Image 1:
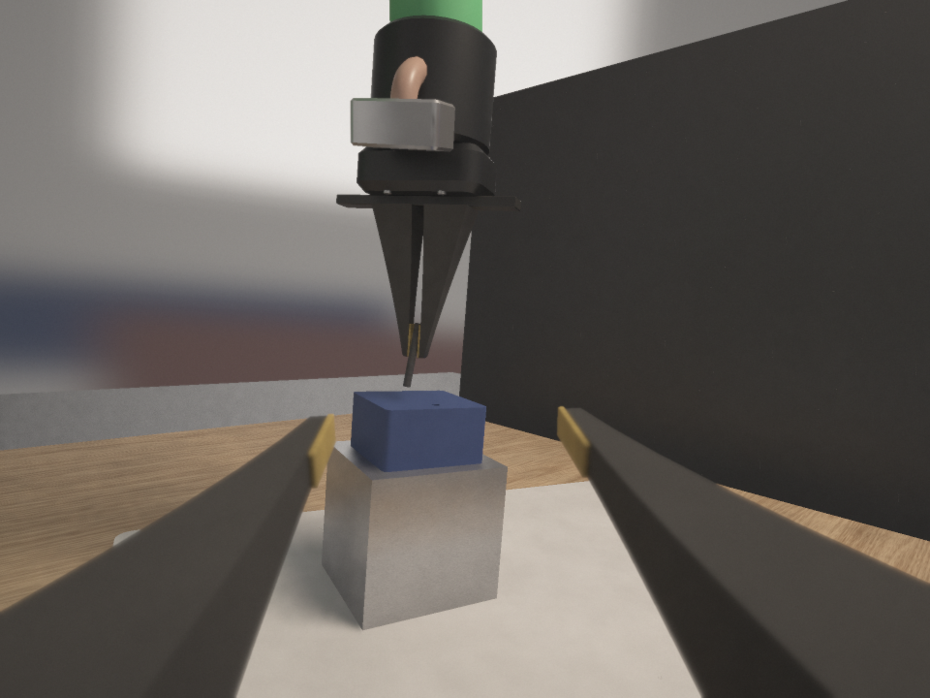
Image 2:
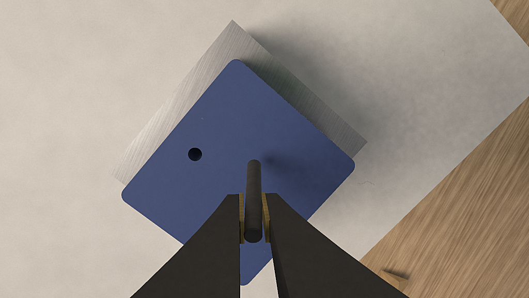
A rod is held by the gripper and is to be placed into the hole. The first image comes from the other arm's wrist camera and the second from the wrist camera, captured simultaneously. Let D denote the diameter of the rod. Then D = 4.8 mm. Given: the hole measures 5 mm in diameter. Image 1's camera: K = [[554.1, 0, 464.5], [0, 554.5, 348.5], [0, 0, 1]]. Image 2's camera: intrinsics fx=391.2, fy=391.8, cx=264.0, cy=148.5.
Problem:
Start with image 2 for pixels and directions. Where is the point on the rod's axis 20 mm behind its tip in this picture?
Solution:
[253, 195]

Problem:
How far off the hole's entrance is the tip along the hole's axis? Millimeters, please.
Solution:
8.1 mm

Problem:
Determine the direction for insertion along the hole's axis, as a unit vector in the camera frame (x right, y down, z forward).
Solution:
[-0.07, -0.23, 0.97]

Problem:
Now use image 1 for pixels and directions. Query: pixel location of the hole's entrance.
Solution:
[435, 404]

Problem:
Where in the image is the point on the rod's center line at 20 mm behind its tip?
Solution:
[412, 354]

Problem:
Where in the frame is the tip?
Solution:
[406, 386]

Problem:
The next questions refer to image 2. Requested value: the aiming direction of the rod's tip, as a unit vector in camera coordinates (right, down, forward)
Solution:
[-0.02, -0.41, 0.91]

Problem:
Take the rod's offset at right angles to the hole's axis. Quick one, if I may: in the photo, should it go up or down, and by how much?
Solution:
Up, 2.1 mm

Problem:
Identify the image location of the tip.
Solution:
[254, 165]

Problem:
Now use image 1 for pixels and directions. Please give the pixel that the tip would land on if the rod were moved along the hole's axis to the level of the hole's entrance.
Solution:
[405, 399]

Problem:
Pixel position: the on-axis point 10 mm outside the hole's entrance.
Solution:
[436, 388]

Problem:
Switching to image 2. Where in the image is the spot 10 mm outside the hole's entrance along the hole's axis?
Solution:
[191, 161]

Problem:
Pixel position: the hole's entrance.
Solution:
[195, 154]

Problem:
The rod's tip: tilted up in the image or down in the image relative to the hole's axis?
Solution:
Up

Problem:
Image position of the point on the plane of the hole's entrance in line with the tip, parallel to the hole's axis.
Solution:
[253, 159]

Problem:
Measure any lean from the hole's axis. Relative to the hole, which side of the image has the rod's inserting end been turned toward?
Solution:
Right
